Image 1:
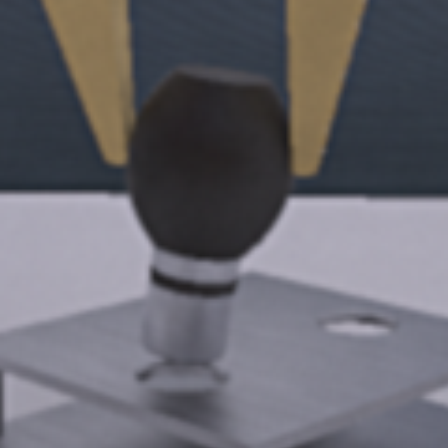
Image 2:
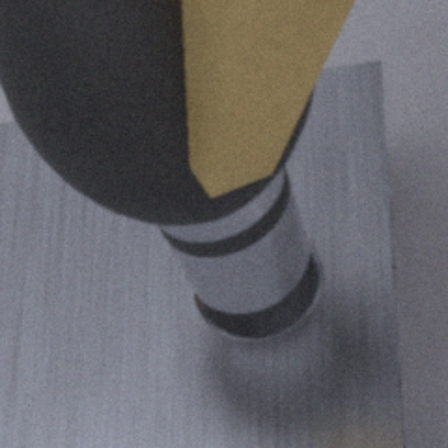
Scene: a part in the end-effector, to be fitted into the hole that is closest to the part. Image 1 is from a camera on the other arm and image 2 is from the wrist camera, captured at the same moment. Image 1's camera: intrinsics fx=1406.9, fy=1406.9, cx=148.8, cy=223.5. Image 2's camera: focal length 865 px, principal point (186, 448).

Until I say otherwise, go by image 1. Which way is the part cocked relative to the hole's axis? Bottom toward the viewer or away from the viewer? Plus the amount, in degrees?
2 degrees away
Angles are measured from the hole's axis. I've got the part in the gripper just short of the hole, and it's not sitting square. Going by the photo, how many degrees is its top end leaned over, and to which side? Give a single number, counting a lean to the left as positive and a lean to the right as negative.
-7°
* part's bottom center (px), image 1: (182, 348)
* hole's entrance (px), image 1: (181, 374)
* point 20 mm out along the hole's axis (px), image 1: (183, 282)
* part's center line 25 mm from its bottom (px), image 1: (199, 234)
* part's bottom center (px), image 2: (249, 262)
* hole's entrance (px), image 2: (257, 280)
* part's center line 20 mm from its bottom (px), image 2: (210, 171)
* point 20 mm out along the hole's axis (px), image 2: (230, 209)
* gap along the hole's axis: 5.7 mm
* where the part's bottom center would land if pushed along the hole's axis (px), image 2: (256, 281)
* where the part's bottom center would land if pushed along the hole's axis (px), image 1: (182, 374)
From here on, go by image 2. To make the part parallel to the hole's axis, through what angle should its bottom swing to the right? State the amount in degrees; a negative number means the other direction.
-1
